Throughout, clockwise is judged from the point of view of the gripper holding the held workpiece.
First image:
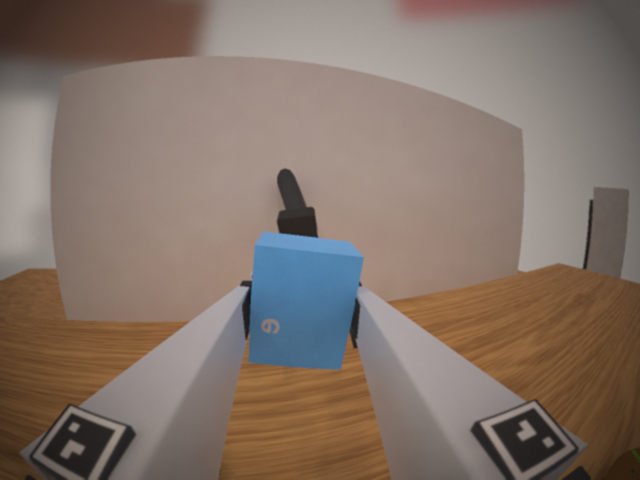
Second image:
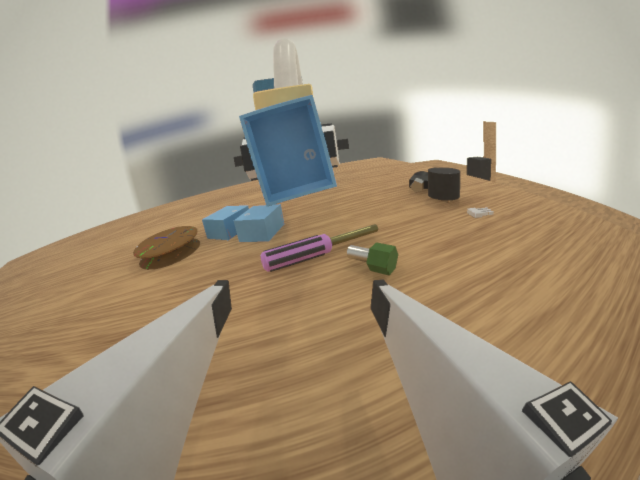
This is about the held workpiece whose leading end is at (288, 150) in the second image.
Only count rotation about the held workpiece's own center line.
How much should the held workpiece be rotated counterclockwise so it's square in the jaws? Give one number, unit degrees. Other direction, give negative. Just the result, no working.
7.0

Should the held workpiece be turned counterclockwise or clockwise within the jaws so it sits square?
Counterclockwise

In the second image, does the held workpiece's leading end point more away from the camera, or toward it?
Toward
